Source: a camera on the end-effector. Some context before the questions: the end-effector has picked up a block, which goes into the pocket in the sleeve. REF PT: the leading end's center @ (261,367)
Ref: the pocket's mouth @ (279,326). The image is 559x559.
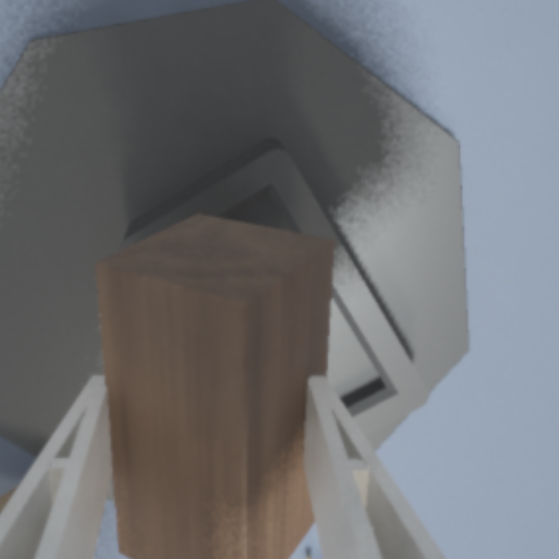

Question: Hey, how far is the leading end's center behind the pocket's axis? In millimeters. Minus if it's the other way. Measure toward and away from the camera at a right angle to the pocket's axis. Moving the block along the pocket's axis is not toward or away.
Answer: -7.5
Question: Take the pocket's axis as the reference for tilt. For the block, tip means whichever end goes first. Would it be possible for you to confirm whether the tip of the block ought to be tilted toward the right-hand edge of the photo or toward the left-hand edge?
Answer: It ought to be tilted toward the left-hand edge.
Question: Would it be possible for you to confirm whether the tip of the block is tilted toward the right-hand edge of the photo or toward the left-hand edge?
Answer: It is tilted toward the right-hand edge.
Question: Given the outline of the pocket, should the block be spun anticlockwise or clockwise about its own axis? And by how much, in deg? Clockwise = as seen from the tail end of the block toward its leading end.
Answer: 32° anticlockwise
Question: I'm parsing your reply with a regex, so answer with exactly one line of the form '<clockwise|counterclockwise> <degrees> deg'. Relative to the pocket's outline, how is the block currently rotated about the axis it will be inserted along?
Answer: clockwise 32 deg
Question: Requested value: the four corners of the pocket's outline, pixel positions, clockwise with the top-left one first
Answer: (163,257), (268,194), (388,391), (289,442)
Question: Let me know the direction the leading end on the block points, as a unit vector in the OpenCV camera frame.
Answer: [0.56, -0.32, 0.77]
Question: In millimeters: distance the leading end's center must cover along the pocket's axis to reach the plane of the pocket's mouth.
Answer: 32.9 mm
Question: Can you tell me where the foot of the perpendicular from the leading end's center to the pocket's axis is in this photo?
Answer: (296,396)
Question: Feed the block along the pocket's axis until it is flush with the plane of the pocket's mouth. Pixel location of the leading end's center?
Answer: (251,302)
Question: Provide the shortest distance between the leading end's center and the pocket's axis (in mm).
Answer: 9.4
